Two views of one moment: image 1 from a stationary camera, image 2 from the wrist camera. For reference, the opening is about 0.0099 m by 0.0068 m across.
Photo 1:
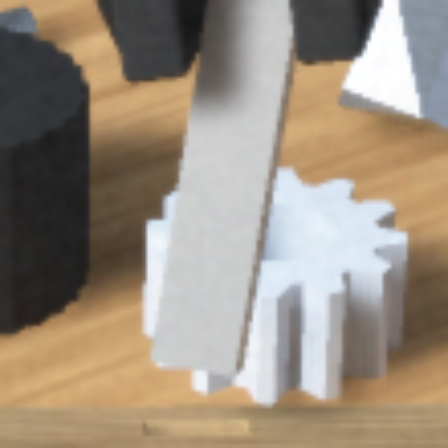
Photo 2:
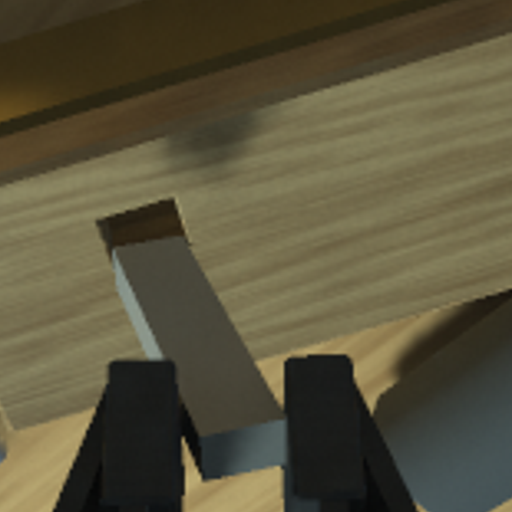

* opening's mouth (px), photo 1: (196,428)
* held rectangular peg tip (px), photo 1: (196,364)
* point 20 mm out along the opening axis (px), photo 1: (196,227)
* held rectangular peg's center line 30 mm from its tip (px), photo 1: (247,60)
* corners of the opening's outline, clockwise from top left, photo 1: (146,422), (243,421), (247,434), (148,435)
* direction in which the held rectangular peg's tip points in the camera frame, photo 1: [-0.16, 0.92, 0.35]
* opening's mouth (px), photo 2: (144,232)
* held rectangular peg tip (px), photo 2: (149,262)
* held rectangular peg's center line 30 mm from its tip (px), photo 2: (218,398)
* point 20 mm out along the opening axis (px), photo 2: (157,320)
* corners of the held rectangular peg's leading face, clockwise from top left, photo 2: (111,247), (182,235), (185,276), (116,288)
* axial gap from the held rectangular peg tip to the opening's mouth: 7 mm
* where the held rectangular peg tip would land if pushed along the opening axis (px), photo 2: (145,235)
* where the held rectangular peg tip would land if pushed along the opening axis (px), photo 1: (196,429)
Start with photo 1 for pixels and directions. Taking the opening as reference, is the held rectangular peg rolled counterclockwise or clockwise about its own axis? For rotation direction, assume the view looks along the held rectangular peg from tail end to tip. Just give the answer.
clockwise
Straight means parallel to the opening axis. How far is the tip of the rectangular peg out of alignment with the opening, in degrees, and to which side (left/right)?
9.3 degrees, left
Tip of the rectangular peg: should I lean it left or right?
Right.
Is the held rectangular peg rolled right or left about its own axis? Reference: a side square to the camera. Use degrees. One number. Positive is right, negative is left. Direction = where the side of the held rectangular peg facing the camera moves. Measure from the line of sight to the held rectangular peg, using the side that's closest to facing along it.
-8.7
